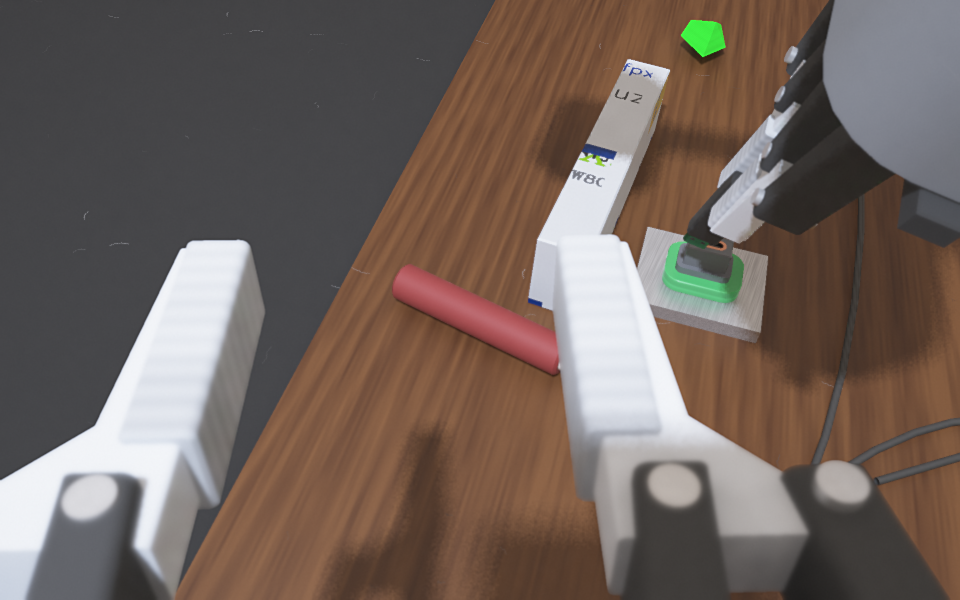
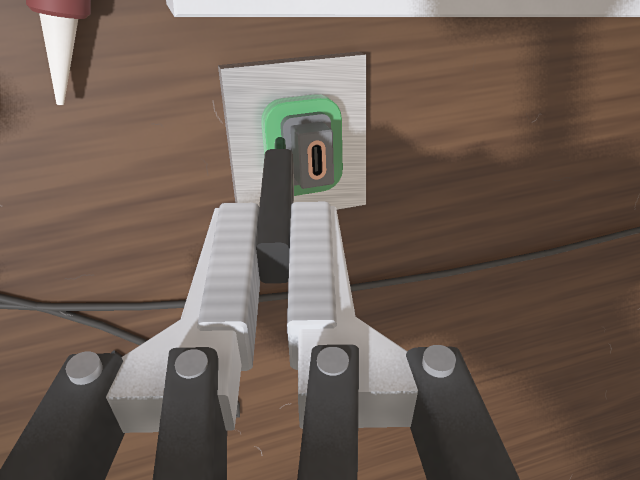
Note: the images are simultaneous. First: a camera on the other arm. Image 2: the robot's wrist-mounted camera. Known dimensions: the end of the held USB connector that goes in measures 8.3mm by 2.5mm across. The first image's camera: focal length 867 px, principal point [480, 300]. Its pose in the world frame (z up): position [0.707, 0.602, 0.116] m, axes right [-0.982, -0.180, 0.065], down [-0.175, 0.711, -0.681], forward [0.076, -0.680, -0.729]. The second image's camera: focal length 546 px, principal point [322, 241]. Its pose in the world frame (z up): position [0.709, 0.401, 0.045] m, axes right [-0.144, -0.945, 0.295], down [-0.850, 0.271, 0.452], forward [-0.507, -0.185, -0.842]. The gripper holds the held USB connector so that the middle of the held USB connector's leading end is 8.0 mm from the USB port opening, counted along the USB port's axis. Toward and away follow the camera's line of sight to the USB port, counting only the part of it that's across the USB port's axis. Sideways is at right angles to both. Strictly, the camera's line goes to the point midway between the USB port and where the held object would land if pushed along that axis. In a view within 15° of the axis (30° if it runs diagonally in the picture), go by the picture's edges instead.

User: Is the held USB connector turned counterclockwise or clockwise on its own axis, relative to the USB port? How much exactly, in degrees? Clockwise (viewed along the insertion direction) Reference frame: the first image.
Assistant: 0 degrees

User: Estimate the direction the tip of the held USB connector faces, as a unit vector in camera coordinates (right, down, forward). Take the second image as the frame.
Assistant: [-0.02, -0.67, 0.74]

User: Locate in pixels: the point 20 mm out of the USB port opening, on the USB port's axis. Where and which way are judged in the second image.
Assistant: [341, 188]

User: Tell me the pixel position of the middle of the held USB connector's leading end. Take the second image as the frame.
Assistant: [280, 151]

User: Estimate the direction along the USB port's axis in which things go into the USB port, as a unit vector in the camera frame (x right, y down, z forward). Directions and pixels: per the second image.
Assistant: [-0.29, -0.45, 0.84]

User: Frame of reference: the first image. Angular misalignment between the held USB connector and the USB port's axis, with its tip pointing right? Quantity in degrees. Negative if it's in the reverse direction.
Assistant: -15

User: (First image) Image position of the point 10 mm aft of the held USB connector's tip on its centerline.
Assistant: [707, 228]

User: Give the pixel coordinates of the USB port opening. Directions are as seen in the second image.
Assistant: [317, 160]

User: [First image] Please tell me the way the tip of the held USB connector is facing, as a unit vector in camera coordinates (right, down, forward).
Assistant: [-0.20, 0.39, 0.90]

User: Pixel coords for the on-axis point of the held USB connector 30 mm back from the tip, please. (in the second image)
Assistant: [275, 235]

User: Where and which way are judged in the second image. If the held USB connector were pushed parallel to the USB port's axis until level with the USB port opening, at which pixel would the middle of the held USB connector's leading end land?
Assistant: [273, 141]

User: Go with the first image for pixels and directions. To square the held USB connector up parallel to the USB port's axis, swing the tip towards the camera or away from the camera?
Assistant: Towards

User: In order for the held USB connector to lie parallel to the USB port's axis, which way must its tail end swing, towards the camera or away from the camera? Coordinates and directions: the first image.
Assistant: Away

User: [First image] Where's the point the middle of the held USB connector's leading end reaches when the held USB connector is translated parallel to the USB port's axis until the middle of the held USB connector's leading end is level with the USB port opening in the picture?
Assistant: [688, 259]

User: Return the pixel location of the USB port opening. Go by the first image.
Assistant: [711, 243]

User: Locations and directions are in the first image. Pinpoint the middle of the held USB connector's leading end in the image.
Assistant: [694, 242]

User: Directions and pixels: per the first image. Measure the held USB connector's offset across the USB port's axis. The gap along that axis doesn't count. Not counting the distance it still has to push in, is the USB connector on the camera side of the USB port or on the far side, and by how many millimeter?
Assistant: On the camera side, 11.6 mm.

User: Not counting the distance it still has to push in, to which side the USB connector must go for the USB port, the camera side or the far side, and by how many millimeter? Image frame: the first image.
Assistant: To the far side, 11.6 mm.
